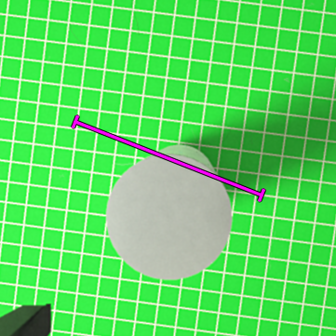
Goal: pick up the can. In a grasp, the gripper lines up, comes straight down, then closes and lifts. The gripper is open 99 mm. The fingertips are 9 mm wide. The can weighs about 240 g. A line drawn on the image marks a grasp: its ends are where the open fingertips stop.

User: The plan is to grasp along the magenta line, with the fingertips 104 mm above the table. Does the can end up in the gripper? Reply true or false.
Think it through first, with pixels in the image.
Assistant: Open fingertips: [75, 121] and [261, 195]
Way in: clear.
The fingers overlap it by 30 mm from their tips.
They meet a corner or a slope.
That's too steep for friction to hold.
Answer: false
